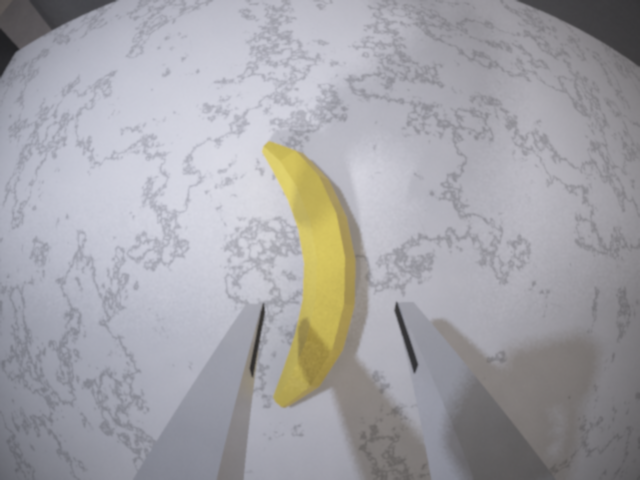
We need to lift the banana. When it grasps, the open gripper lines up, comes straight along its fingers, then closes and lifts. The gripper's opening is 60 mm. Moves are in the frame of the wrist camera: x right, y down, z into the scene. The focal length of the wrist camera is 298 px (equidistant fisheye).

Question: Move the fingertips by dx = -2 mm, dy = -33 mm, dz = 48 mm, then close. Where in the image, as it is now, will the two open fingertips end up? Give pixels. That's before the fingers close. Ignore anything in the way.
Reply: (274, 236) and (372, 235)

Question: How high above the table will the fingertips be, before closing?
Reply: 10 mm

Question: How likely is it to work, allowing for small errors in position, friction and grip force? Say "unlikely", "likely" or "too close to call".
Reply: likely

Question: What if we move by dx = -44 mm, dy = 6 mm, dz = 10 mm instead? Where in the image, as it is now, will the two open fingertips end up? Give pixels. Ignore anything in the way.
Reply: (188, 310) and (302, 314)

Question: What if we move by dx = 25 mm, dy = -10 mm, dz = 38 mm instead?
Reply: (320, 275) and (419, 274)

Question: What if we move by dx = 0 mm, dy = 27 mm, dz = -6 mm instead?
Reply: (264, 367) and (395, 364)

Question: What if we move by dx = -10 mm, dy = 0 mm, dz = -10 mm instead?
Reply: (238, 312) and (379, 312)

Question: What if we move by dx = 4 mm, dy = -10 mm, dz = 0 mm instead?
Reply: (272, 286) and (403, 285)

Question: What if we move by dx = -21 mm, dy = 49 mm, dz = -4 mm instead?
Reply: (226, 401) and (347, 404)

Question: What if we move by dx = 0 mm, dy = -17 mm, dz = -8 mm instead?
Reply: (260, 272) and (400, 271)

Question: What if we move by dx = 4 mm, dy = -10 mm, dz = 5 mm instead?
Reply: (275, 283) and (401, 282)
